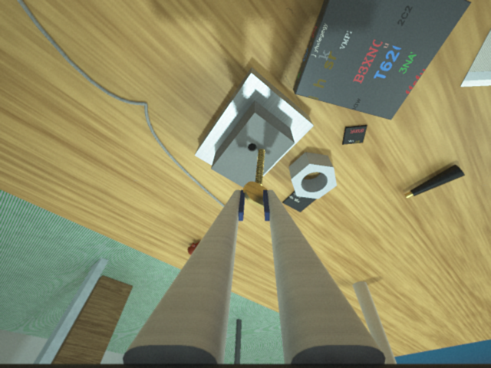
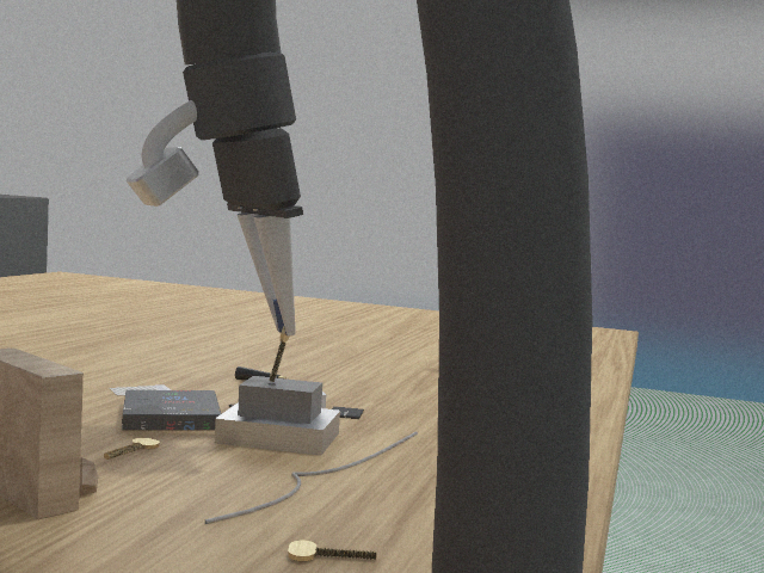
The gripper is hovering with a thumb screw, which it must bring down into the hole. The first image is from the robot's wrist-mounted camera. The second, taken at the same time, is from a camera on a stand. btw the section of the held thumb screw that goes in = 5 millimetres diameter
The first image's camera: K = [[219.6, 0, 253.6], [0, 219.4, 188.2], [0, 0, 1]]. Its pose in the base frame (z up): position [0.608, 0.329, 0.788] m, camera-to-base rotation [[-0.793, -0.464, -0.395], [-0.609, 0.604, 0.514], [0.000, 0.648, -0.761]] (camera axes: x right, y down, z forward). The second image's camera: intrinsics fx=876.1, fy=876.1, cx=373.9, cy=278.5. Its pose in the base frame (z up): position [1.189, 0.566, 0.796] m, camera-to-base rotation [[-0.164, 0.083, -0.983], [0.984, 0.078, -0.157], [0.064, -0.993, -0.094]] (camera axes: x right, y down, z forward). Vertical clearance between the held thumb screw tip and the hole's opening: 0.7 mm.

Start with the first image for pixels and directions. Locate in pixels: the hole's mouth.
(252, 147)
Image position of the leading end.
(261, 150)
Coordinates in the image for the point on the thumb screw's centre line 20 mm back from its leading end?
(259, 171)
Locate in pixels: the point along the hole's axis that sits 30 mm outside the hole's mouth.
(251, 172)
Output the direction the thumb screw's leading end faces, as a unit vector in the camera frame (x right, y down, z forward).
[0.08, -0.80, 0.60]
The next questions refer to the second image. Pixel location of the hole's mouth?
(271, 384)
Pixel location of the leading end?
(271, 381)
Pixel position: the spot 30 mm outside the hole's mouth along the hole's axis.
(274, 344)
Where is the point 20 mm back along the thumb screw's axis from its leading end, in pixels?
(279, 356)
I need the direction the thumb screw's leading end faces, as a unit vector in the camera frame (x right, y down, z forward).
[-0.29, 0.95, 0.06]
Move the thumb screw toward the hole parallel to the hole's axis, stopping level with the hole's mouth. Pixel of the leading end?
(271, 381)
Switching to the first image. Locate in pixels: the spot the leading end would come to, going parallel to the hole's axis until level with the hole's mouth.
(261, 150)
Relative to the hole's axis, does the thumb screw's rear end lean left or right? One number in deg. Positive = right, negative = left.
-5
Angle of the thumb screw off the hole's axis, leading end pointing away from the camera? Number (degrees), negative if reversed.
-13
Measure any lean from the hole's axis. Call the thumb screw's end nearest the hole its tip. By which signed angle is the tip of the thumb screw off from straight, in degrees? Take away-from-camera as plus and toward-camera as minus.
-13°
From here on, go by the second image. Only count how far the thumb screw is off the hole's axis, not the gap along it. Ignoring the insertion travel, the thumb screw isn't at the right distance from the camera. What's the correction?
Bring it closer to the camera.
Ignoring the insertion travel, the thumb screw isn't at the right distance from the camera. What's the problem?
It's too far from the camera.
